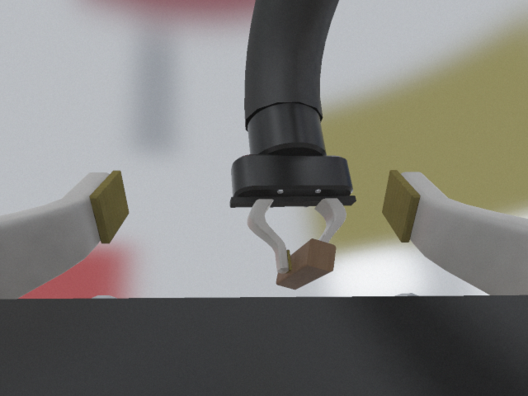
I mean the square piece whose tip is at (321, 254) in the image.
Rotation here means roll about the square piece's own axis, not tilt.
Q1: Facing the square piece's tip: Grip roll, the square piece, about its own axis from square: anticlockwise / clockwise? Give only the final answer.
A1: Clockwise
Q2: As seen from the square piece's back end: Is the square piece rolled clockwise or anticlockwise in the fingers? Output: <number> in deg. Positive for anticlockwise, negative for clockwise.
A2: 18
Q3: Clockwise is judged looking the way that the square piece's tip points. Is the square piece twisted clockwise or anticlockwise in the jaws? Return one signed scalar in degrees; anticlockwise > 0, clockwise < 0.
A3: 18
